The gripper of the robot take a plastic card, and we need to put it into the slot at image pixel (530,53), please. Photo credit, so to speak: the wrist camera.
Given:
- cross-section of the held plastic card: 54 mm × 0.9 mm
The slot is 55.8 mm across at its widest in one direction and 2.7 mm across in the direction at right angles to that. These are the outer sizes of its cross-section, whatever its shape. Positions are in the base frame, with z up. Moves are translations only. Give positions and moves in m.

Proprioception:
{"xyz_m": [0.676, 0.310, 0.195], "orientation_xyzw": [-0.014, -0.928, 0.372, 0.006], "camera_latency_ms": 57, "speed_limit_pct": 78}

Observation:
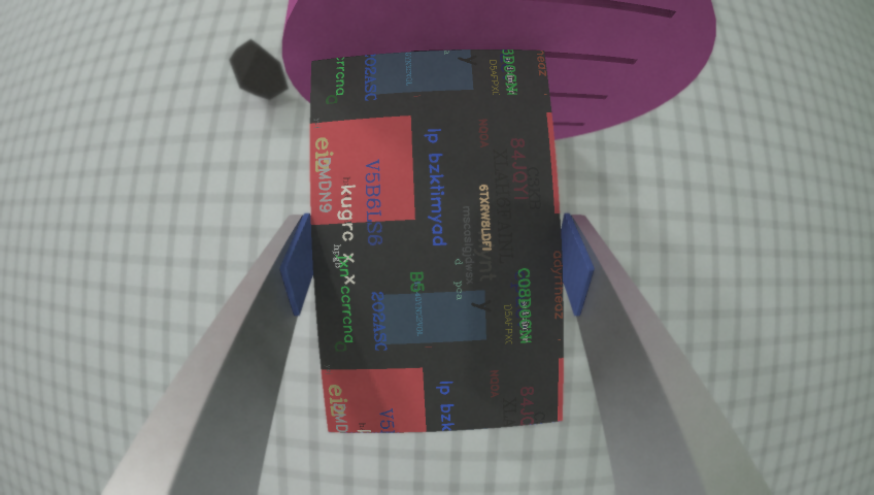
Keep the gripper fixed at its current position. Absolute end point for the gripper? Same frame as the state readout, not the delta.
[0.676, 0.310, 0.195]
